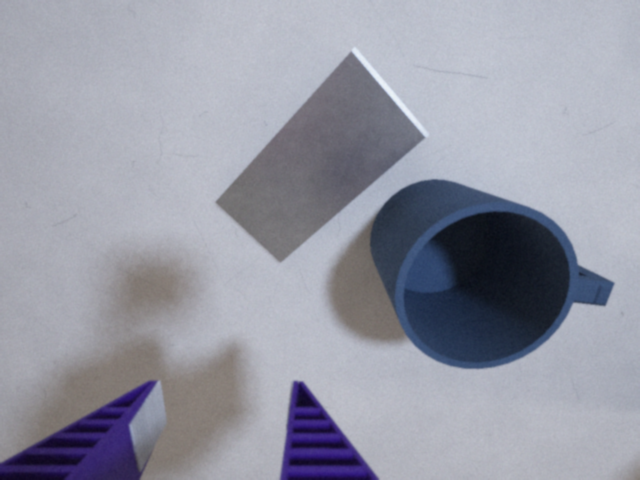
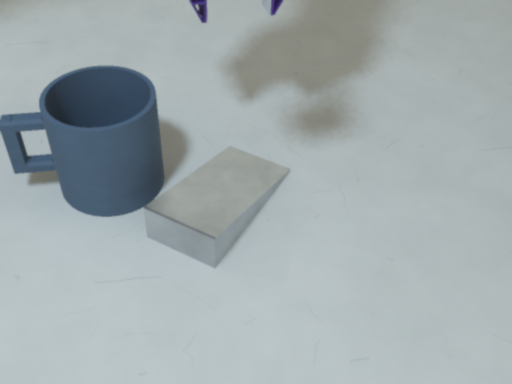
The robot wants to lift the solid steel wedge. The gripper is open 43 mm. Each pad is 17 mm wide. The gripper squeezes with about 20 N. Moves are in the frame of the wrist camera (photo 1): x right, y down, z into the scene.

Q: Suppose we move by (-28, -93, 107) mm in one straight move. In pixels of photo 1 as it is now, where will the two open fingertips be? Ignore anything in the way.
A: (194, 180) and (261, 181)

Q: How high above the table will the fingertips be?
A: -18 mm

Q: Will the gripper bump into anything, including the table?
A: Yes
